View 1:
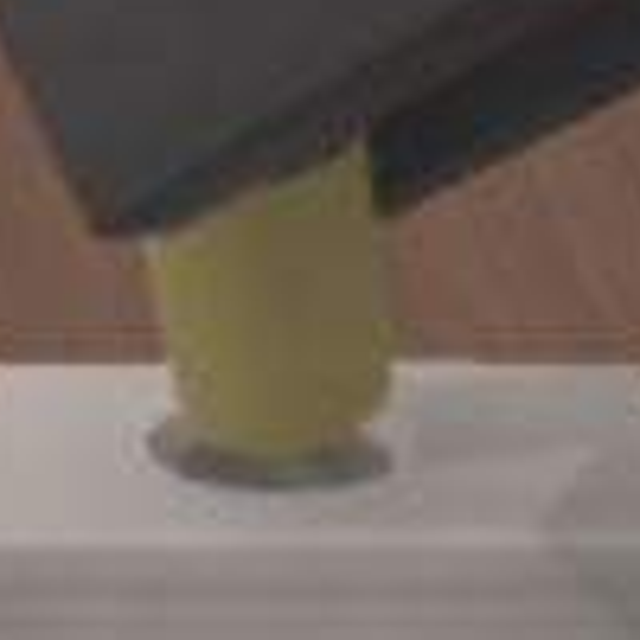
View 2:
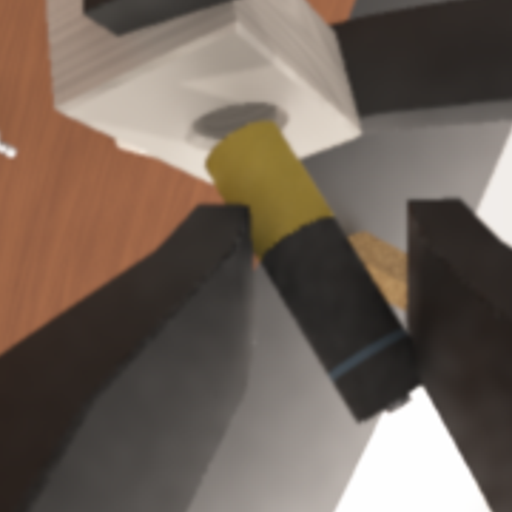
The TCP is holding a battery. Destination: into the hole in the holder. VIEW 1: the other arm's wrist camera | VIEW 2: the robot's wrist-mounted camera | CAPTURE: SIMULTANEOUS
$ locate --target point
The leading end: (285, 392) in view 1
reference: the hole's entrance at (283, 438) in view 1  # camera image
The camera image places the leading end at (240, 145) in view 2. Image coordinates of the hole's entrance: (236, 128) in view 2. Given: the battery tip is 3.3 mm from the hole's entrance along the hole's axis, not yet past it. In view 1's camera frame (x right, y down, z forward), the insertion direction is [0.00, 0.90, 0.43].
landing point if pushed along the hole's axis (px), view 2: (236, 127)
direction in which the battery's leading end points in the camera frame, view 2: [-0.52, -0.82, 0.24]
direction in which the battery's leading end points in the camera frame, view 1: [0.12, 0.74, 0.66]
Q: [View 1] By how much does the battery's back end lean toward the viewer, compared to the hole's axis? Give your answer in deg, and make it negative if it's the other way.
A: 16
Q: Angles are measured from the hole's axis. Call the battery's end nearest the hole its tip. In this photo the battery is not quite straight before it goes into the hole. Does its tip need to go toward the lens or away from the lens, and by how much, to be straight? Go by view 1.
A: Toward the lens, 16°
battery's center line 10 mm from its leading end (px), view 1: (264, 265)
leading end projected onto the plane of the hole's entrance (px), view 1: (285, 438)
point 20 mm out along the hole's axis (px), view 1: (281, 145)
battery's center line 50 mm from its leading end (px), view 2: (398, 402)
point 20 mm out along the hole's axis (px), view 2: (260, 237)
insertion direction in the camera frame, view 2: [-0.23, -0.93, 0.28]
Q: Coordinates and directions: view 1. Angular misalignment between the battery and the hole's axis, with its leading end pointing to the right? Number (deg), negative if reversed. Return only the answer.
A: 7
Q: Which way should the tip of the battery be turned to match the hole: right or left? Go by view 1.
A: Left
